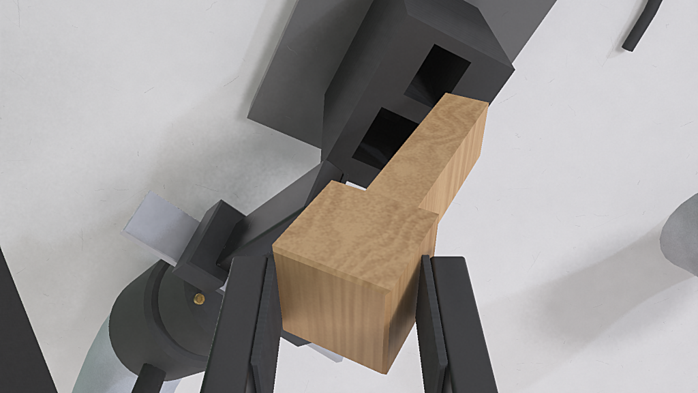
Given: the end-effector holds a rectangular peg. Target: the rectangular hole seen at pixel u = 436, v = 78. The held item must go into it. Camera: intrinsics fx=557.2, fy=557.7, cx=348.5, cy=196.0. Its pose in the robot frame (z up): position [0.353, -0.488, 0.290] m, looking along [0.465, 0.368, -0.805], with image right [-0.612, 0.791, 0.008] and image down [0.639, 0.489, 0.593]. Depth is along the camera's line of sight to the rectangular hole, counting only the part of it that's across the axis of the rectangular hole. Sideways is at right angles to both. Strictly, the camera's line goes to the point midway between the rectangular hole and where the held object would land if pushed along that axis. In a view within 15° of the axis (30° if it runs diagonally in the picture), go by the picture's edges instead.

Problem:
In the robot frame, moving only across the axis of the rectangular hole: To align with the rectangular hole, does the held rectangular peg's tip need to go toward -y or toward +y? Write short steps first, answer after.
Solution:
Move to the right ≈ -4.4 mm, along [-0.87, 0.49, 0.00]
Move away from the viewer ≈ -14.2 mm, along [0.49, 0.87, 0.00]
y: -4.4 × 0.49 + -14.2 × 0.87 = -14.5 mm
Answer: -y
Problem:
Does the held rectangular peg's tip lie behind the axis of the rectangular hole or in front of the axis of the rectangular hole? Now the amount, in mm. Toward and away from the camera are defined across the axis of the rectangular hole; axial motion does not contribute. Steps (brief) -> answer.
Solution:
Tip at (464, 123), rectangular hole at (436, 78)
Gap along the axis ≈ 14.6 mm
Pushed straight in, it lands at (457, 105)
Its miss has a component of 32.3 px away from the viewer
Scale that way ≈ 2.28 px/mm
Offset = 32.3 / 2.28 = 14.2 mm
Answer: behind, 14.2 mm
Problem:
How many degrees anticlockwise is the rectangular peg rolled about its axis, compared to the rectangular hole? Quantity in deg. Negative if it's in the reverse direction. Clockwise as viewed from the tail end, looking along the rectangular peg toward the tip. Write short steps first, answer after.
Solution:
Across its tip, its midline runs from (446, 119) to (482, 127)
Matched to the rectangular hole, that would run from (449, 112) to (479, 134)
So it's rolled about 27° anticlockwise
Answer: 27
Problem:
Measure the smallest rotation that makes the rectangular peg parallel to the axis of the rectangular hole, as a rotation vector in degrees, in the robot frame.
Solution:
[-21, -19, 0]
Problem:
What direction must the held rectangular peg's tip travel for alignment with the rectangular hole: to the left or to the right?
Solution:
left
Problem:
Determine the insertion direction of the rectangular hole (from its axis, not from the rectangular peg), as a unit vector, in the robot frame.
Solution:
[0.00, 0.00, -1.00]
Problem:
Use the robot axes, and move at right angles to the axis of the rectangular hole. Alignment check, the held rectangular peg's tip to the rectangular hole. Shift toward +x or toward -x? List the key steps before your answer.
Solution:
Move to the right ≈ -4.4 mm, along [-0.87, 0.49, 0.00]
Move away from the viewer ≈ -14.2 mm, along [0.49, 0.87, 0.00]
x: -4.4 × -0.87 + -14.2 × 0.49 = -3.1 mm
Answer: -x
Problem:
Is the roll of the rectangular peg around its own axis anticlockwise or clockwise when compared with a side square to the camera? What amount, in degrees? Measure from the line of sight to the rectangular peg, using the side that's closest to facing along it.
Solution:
anticlockwise, 24°
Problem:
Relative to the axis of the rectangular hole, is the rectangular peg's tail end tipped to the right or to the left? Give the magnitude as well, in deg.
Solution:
left, 27°
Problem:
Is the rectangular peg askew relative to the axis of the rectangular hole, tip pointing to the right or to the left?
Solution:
right
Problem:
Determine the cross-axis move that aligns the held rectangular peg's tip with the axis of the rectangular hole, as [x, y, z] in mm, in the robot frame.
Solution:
[-3.2, -14.5, 0.0]
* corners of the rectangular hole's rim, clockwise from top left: (434, 43), (471, 62), (439, 111), (403, 94)
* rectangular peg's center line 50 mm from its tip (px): (412, 196)
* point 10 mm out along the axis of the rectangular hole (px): (440, 90)
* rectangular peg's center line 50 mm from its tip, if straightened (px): (493, 203)
